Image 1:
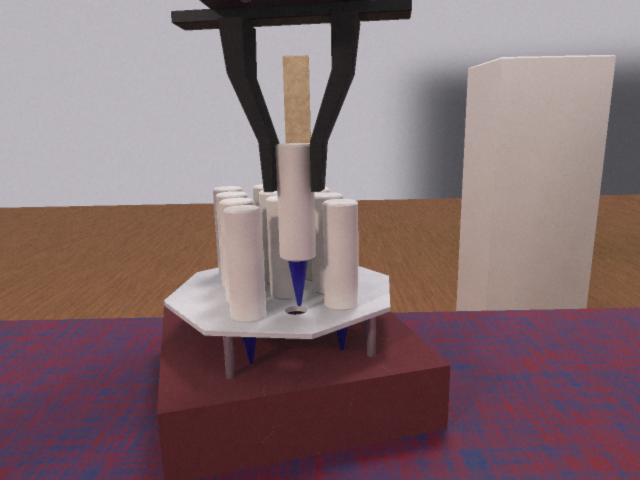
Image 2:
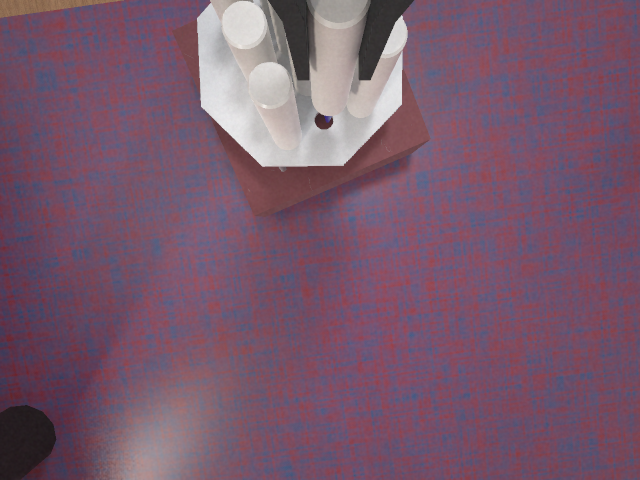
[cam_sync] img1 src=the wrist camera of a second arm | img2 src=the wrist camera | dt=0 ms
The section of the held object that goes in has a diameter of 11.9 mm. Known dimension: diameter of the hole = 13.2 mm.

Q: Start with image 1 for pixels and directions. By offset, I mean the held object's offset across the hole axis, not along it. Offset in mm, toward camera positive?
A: 2.6 mm
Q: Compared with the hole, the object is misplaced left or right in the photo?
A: Right
